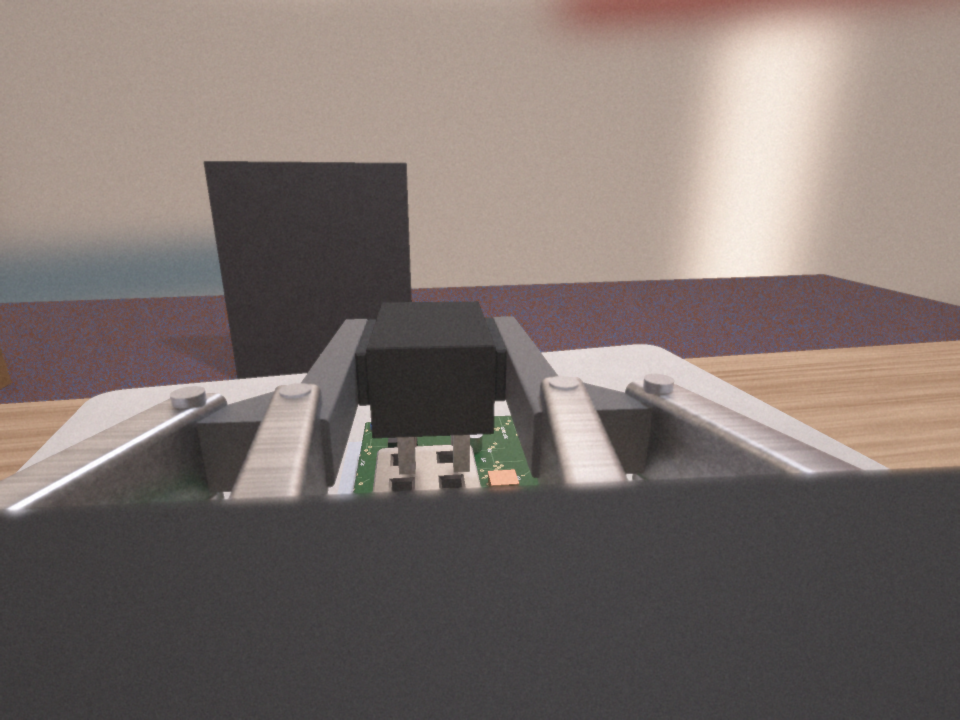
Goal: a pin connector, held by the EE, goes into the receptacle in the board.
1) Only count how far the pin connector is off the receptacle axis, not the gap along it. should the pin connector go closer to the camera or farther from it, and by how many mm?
closer to the camera, 5.1 mm
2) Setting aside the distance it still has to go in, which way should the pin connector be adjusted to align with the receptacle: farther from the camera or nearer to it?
Nearer
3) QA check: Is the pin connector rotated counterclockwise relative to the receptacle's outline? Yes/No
No
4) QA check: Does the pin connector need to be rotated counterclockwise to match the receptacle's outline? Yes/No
Yes
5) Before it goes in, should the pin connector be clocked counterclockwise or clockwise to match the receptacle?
counterclockwise
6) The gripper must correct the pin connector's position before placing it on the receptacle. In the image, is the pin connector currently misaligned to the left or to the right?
To the right
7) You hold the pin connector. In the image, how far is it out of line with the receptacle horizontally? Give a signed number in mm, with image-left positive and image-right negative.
-2.0 mm
